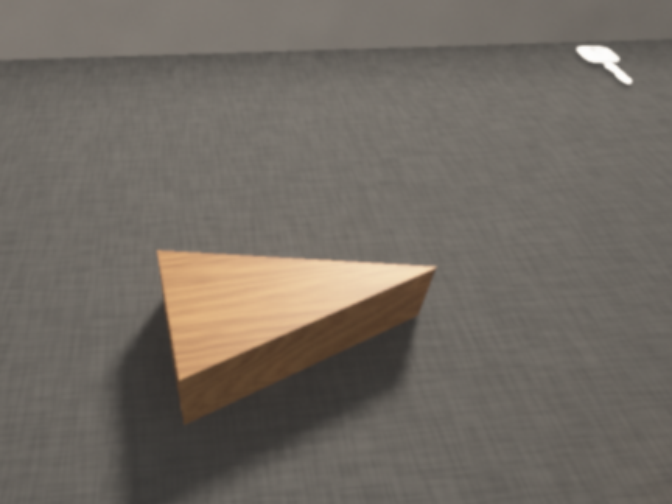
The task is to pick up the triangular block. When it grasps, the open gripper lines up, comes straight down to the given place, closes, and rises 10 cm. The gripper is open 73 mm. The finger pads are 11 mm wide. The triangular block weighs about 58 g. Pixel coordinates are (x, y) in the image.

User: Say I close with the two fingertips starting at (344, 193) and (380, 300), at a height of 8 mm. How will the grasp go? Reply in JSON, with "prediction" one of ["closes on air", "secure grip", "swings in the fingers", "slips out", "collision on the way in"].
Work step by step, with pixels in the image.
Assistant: Way in: a finger hits the triangular block at (378, 268).
Answer: {"prediction": "collision on the way in"}
